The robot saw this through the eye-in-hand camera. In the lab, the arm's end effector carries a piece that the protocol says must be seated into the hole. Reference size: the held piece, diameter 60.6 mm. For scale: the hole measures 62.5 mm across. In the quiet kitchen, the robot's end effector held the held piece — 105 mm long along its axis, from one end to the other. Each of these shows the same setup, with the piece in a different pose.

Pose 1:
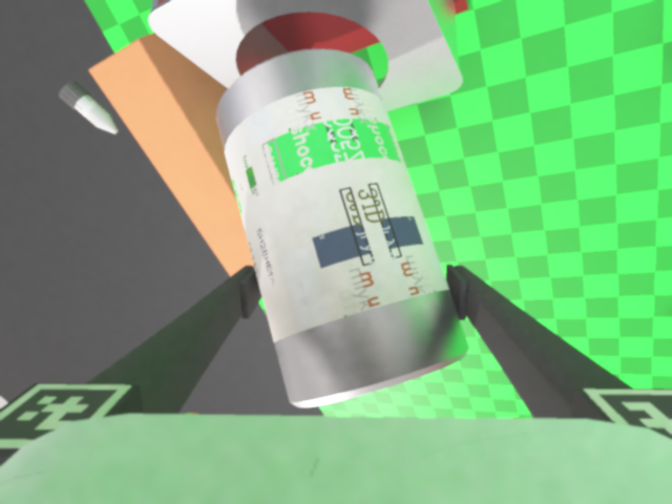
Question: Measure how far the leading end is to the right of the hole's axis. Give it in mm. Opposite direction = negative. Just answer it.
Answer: -6
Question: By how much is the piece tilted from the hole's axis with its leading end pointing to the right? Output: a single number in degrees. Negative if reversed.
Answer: -17
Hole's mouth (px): [312, 69]
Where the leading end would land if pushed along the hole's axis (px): [297, 51]
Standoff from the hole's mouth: 22 mm

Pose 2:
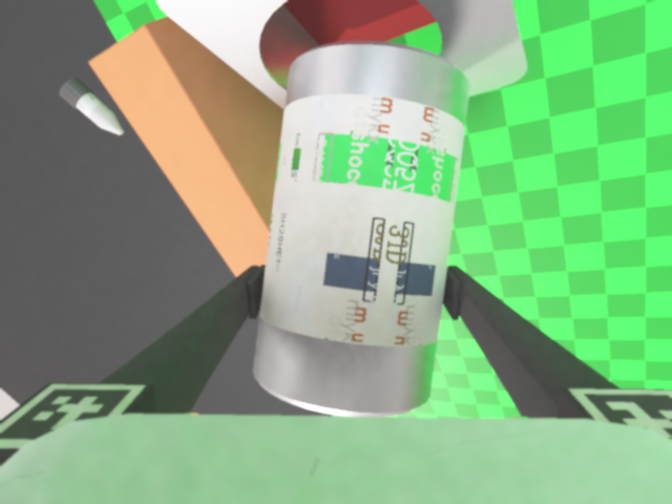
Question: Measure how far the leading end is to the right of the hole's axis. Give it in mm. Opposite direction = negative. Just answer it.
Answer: +10
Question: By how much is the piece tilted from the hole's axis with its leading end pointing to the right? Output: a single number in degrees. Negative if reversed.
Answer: +8
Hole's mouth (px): [349, 57]
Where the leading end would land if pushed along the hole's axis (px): [378, 56]
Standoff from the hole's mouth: 9 mm

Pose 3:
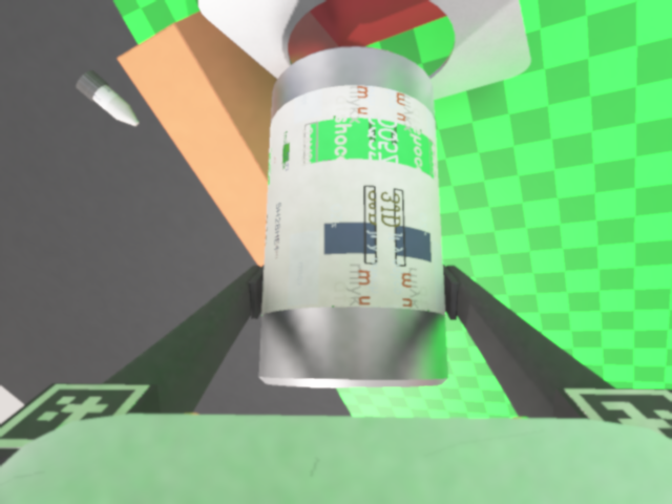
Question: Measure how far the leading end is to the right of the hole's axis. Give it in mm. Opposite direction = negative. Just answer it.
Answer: -7
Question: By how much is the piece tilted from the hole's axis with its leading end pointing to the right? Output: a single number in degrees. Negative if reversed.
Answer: +1
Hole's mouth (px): [370, 53]
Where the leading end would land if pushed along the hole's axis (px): [351, 62]
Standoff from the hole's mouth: 15 mm

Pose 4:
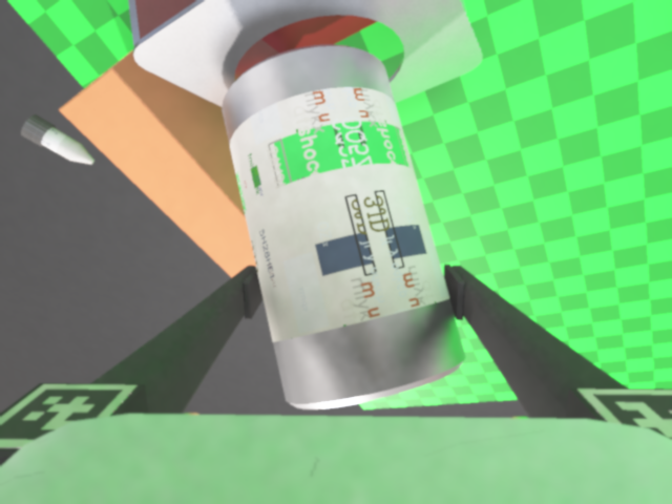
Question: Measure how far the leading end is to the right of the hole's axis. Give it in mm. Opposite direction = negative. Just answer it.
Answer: -7
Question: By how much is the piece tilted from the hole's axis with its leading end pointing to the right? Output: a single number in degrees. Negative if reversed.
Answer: -3
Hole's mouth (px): [320, 75]
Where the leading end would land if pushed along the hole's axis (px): [301, 78]
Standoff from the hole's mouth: 6 mm

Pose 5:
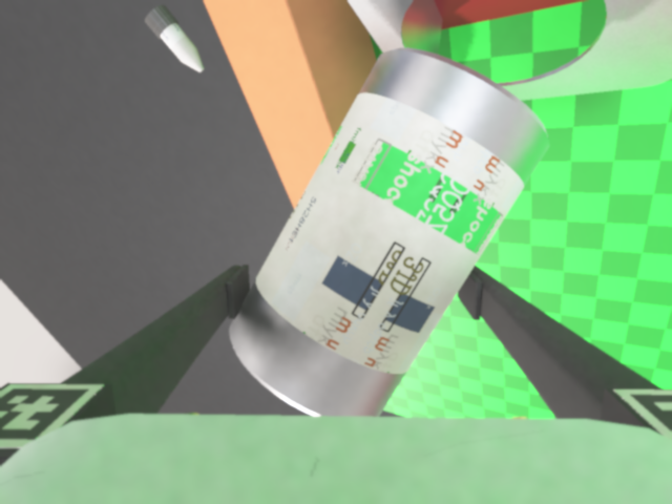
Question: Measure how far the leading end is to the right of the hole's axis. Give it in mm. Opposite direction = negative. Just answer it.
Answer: -8
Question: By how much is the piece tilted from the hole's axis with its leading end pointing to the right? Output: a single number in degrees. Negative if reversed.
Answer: +25
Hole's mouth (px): [495, 36]
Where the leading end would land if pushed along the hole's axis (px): [471, 33]
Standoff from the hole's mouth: 24 mm

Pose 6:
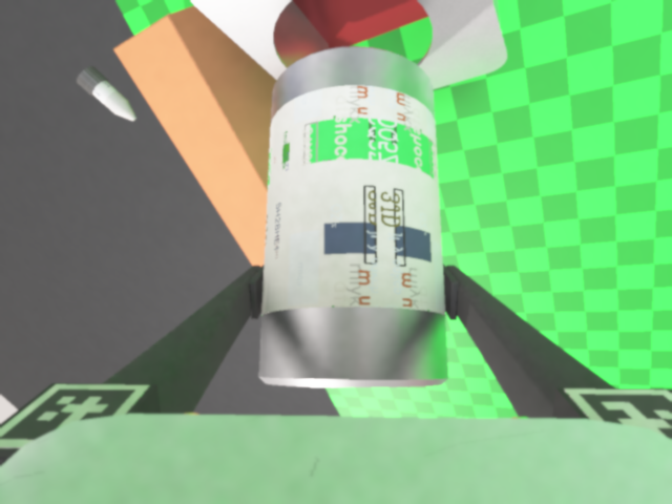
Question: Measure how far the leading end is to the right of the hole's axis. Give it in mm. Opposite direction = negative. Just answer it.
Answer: 0
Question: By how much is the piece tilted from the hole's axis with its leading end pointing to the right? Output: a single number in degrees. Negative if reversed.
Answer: 0
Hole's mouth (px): [352, 45]
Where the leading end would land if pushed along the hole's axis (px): [352, 45]
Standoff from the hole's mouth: 23 mm

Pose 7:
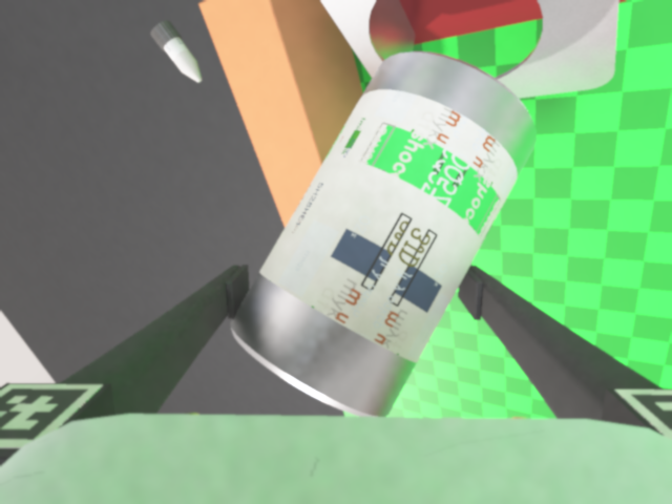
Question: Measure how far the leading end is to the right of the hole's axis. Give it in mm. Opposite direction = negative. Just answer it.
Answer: +5
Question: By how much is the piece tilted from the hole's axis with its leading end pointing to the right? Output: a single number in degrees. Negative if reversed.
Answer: +20
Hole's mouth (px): [450, 36]
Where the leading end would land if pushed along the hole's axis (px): [464, 37]
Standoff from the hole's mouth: 30 mm

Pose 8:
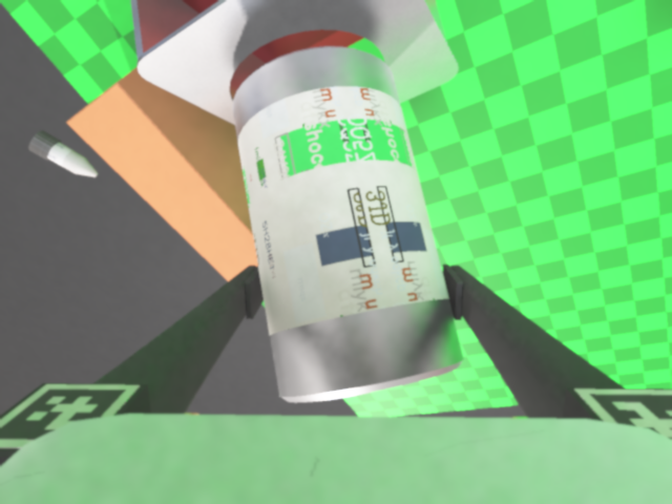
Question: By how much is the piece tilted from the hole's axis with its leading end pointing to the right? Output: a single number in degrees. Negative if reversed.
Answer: 0
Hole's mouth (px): [308, 85]
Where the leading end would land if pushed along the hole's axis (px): [308, 72]
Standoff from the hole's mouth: 11 mm
